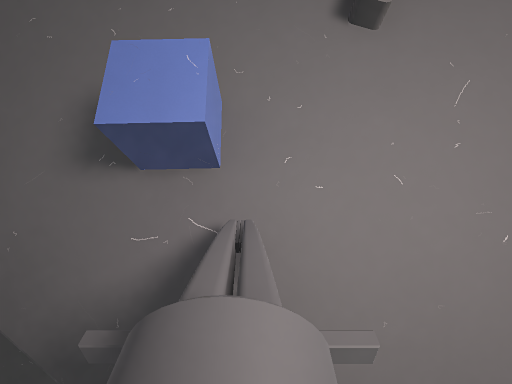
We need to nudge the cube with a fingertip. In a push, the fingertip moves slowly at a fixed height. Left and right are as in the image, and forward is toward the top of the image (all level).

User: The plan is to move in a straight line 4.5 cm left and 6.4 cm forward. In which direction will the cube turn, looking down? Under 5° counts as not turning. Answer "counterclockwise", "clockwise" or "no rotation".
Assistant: no rotation
